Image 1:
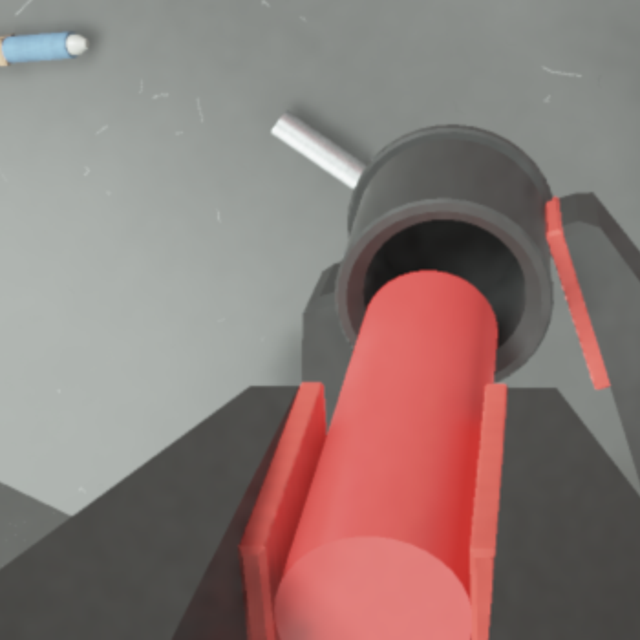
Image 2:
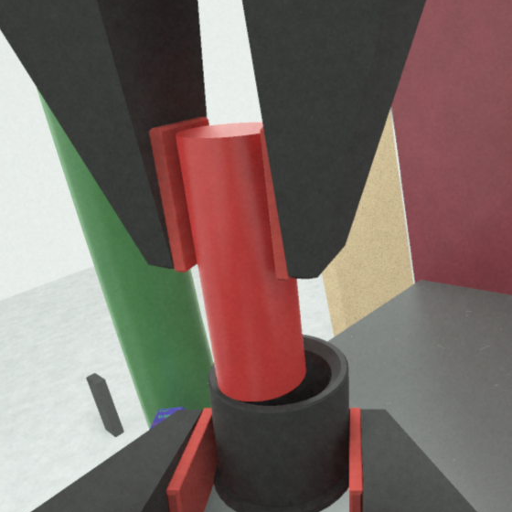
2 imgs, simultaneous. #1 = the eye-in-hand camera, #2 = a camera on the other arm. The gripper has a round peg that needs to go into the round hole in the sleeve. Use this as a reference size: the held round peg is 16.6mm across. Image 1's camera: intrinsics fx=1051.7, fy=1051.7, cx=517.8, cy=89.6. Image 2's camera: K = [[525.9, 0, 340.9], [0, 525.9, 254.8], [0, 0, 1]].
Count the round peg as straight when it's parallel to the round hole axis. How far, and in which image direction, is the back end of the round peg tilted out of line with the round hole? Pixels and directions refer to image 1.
2° to the left

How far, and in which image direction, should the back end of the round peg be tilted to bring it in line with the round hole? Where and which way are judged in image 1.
2° to the right

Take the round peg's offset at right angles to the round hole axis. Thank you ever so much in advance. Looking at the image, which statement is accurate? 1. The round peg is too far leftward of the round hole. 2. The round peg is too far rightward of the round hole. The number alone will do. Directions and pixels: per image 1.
1

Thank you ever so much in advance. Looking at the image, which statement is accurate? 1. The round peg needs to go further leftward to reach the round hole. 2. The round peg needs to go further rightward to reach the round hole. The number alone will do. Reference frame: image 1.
2

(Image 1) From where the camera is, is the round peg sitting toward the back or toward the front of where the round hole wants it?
back

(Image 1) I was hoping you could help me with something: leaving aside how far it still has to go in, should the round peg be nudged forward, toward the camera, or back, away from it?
forward
